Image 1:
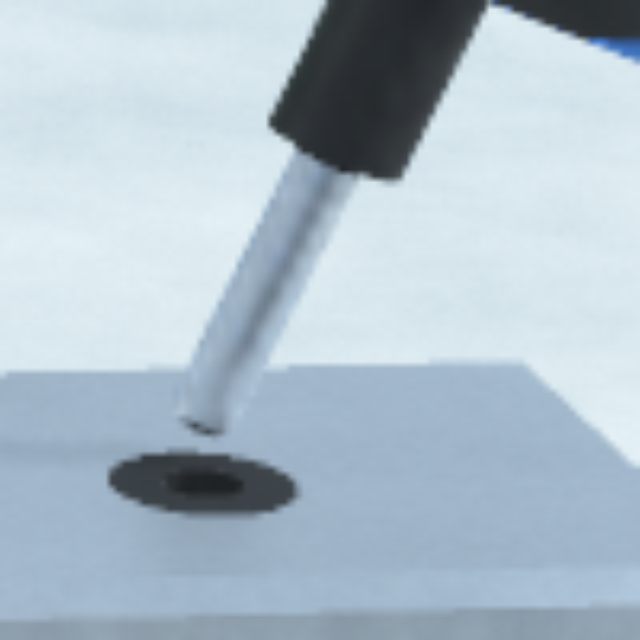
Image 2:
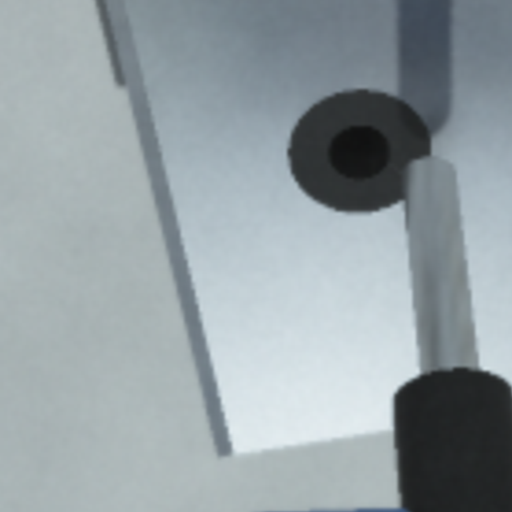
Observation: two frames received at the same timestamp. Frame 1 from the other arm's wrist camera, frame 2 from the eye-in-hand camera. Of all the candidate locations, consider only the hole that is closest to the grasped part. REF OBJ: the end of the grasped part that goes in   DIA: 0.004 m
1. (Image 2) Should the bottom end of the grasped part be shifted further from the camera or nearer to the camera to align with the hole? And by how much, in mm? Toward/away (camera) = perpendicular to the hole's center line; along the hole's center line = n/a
0.7 mm nearer
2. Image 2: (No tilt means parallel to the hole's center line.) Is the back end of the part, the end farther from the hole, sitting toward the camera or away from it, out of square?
Away from it
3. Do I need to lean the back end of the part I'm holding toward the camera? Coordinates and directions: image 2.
Yes.
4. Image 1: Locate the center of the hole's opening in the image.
[202, 484]
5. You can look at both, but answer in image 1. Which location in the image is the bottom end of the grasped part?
[197, 425]
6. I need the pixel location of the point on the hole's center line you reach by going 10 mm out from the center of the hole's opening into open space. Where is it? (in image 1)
[214, 318]
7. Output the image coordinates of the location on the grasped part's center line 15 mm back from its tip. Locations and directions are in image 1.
[310, 196]
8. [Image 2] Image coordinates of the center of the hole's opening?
[359, 152]
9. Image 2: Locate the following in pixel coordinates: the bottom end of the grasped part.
[427, 166]
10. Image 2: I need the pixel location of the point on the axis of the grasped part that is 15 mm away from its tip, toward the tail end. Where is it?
[448, 357]
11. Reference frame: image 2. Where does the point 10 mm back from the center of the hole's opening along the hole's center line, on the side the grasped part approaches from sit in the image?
[367, 234]
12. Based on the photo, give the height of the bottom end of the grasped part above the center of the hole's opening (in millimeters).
1.9
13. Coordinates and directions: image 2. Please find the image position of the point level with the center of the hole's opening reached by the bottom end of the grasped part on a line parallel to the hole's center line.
[425, 152]
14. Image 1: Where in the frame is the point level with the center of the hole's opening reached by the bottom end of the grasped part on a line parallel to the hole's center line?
[195, 455]
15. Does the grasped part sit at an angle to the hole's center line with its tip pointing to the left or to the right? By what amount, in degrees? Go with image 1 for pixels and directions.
21° left
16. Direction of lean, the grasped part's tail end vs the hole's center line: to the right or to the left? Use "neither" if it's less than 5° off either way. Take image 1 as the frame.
Right
